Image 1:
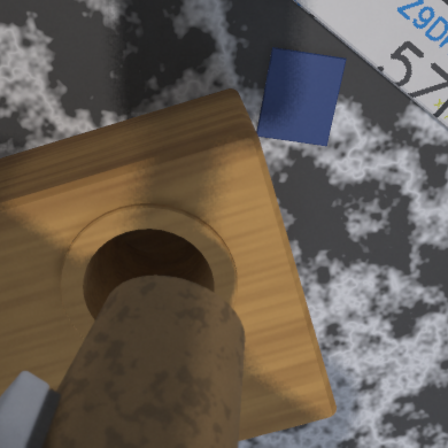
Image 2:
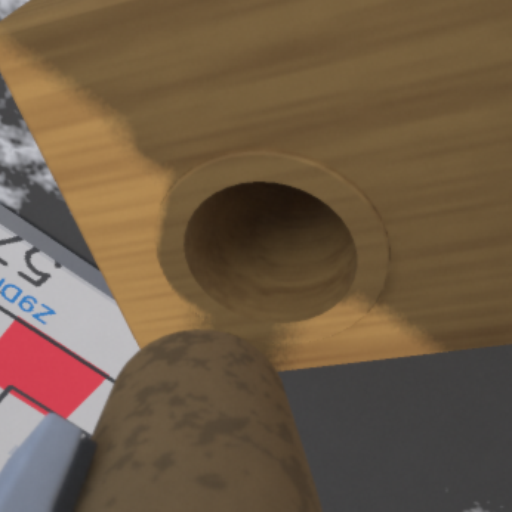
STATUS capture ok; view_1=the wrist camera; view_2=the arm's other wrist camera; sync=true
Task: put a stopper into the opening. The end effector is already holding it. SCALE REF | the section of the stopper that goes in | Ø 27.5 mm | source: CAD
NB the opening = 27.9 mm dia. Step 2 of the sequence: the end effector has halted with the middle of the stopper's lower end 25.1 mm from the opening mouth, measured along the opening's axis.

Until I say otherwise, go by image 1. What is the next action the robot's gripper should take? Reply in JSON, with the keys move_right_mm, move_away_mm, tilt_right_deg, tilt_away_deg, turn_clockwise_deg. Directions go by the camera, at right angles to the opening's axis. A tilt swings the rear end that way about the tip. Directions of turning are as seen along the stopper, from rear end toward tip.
{"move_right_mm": -5.1, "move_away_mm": 8.0, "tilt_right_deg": 11, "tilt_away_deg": -19, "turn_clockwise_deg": 0}
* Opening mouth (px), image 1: x=148, y=289
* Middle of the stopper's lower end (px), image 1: x=173, y=327
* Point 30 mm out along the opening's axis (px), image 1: x=137, y=386
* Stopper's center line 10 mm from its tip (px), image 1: x=157, y=380
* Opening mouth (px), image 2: x=269, y=256
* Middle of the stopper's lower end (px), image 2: x=198, y=412
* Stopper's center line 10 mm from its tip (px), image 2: x=195, y=459
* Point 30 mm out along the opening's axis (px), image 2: x=230, y=407
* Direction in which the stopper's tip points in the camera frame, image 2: [-0.07, -0.17, 0.98]
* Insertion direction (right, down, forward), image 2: [0.16, -0.45, 0.88]
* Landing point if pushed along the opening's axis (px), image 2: x=235, y=289
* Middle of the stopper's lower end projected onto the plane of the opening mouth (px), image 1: x=175, y=256
